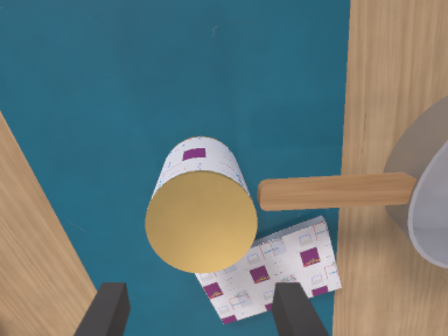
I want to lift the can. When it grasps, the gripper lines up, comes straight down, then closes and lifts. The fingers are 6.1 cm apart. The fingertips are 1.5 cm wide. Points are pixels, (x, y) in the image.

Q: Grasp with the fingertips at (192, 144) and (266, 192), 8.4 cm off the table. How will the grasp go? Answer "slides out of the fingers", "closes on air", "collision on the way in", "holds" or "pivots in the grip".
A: slides out of the fingers
